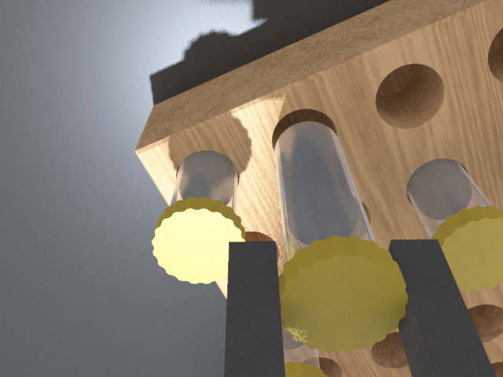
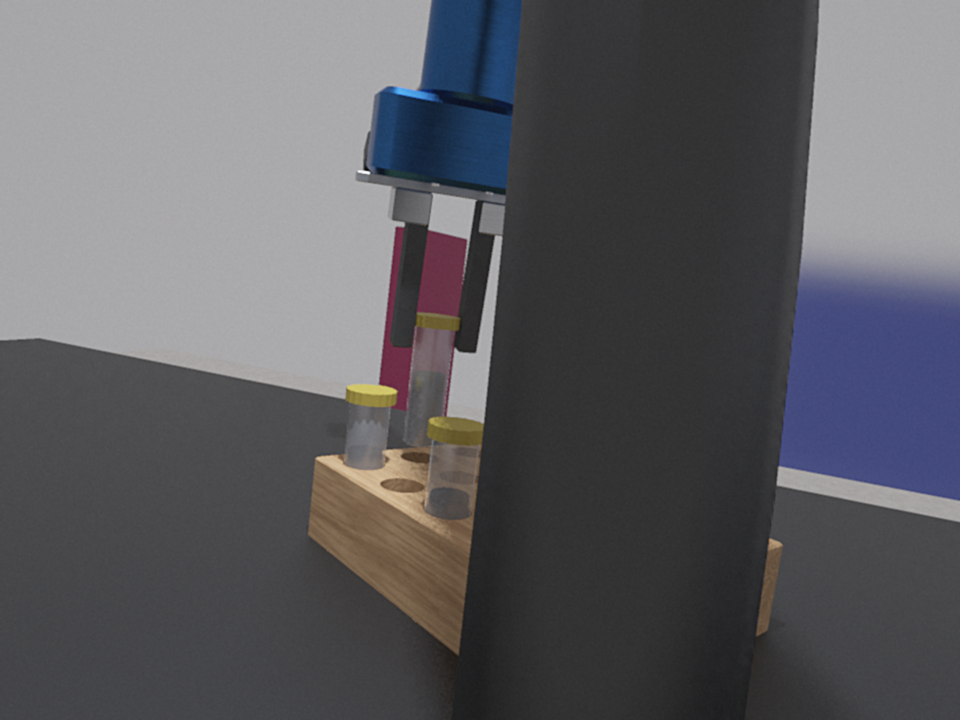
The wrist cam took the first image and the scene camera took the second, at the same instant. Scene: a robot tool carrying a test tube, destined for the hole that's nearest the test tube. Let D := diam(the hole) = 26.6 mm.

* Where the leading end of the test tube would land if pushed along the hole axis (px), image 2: (419, 457)
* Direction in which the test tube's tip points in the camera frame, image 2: [-0.12, 0.99, 0.11]
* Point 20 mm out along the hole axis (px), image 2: (423, 429)
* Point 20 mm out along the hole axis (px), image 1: (309, 162)
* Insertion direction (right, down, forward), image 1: [-0.01, -0.50, 0.87]
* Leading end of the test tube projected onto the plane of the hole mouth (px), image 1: (304, 139)
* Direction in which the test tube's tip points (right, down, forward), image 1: [-0.01, -0.50, 0.87]
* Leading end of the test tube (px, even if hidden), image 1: (307, 150)
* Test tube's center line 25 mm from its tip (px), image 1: (314, 182)
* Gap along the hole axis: 10.1 mm
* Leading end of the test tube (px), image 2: (421, 443)
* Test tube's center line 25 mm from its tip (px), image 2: (425, 407)
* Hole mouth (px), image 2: (419, 457)
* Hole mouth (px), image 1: (304, 139)
